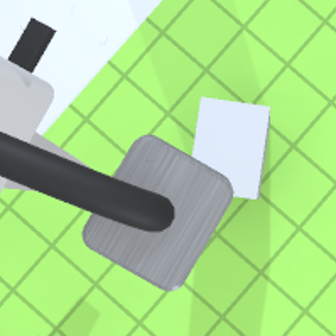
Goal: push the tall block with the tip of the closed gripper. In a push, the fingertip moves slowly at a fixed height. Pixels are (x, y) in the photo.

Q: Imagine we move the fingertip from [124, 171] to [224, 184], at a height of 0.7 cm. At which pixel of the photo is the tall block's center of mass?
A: [232, 152]

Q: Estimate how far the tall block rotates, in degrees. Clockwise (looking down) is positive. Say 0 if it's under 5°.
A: -22
